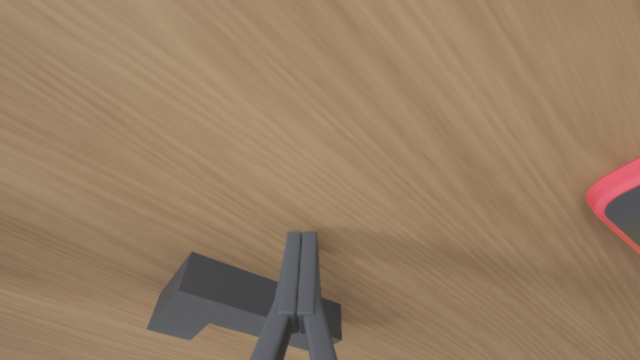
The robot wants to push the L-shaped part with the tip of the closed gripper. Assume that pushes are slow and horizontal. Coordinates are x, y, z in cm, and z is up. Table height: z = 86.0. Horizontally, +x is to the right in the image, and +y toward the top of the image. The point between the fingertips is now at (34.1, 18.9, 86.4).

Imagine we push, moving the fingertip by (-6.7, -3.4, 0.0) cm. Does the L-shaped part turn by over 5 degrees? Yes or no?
Yes

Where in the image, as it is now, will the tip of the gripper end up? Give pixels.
(156, 285)

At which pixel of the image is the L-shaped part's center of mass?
(242, 307)
